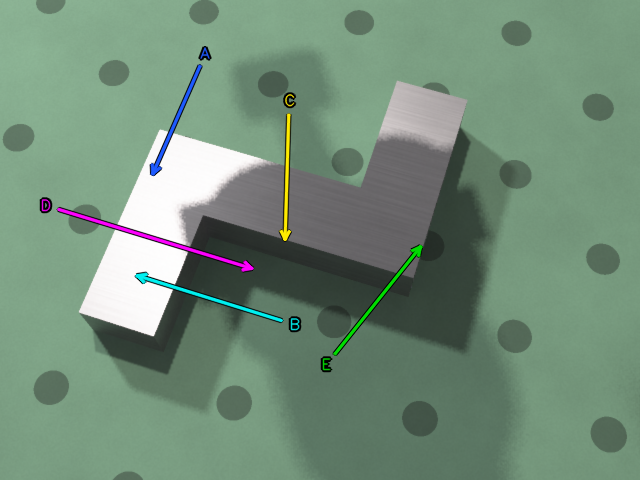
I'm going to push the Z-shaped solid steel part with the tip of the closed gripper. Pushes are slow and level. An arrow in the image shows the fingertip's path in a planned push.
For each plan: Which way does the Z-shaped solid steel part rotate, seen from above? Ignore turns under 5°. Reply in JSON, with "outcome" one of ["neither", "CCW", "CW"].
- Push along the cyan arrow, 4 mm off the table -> {"outcome": "CW"}
